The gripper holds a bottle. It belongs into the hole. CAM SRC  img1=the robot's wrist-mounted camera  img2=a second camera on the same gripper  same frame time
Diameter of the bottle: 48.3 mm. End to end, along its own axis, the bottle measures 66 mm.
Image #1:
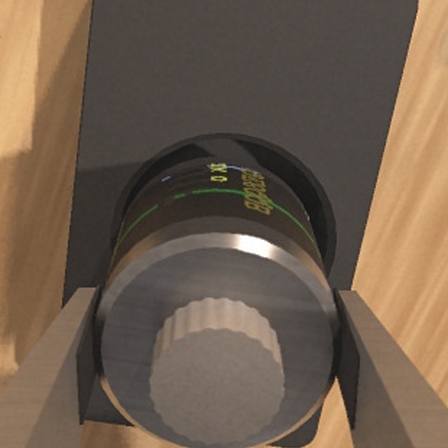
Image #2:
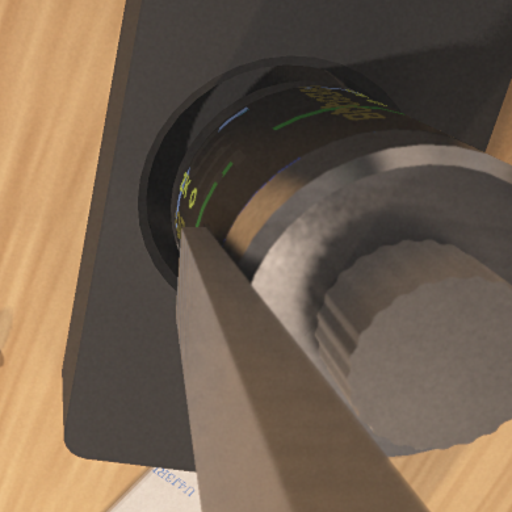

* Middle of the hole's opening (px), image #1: [222, 243]
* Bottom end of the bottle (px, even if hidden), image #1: [216, 247]
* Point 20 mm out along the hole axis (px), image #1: [223, 275]
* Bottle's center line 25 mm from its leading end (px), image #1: [216, 290]
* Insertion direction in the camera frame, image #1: [0.03, -0.37, 0.93]
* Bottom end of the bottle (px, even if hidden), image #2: [289, 200]
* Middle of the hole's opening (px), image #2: [277, 198]
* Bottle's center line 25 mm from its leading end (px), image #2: [332, 245]
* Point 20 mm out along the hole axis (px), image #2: [308, 232]
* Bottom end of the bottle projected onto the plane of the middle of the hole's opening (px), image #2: [286, 196]
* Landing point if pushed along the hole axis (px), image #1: [216, 244]

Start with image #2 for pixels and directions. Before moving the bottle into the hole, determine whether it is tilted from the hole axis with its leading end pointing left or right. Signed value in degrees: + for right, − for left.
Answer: 0
